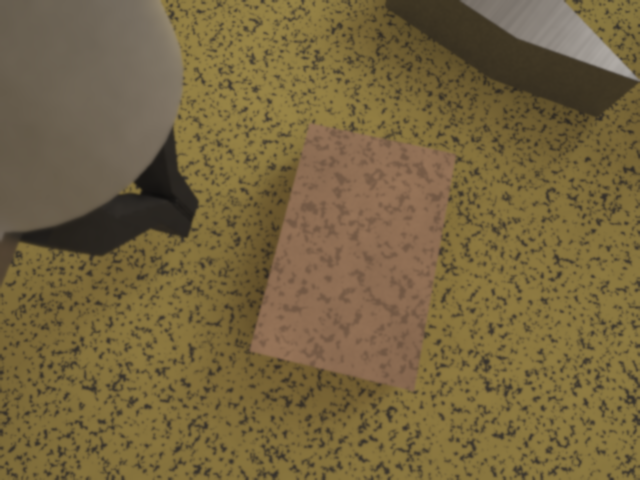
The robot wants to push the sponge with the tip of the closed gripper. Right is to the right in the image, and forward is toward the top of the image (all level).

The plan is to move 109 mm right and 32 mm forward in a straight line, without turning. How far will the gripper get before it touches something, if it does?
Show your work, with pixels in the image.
Path of the gripper's tip: [177, 215] to [428, 146]
Height above the table: 15 mm to 15 mm
After 46 mm, a finger hits the sponge at [297, 189].
Answer: About 46 mm
